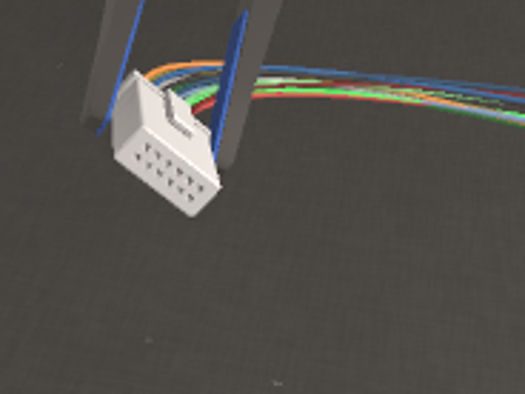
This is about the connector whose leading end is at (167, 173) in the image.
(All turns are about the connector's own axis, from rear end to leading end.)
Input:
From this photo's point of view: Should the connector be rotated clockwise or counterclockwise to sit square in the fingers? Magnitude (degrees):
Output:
17° counterclockwise
